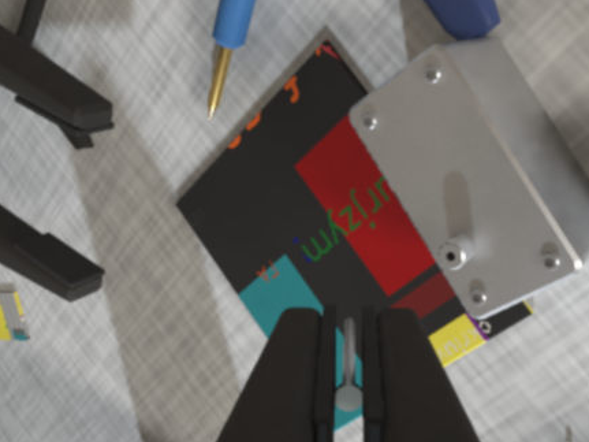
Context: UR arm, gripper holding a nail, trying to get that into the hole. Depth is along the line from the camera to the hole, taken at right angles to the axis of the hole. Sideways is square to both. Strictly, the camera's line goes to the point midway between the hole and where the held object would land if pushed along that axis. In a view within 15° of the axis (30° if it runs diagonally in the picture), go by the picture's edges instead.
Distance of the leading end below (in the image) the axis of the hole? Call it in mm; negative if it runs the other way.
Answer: -3.0

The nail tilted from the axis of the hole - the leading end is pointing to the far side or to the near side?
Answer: Far side

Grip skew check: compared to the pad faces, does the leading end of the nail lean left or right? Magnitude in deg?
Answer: 0°

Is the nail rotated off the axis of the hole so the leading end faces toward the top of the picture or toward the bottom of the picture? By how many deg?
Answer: Up, 20°

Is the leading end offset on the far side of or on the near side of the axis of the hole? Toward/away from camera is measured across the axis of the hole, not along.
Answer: Far side

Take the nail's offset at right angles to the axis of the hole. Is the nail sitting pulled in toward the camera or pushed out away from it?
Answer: Pushed out away from the camera, 2.0 mm.

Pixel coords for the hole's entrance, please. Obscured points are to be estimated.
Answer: [450, 256]

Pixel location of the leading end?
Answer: [349, 317]

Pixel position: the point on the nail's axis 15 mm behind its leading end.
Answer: [348, 357]

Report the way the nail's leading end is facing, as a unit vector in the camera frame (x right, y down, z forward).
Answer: [-0.01, -0.25, 0.97]

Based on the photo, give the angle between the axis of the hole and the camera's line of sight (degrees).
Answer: 30°

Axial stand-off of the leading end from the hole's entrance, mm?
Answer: 39.0 mm

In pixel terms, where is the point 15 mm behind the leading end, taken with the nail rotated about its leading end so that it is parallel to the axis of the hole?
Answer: [302, 352]

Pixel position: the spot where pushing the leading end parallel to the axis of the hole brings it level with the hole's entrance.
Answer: [436, 250]
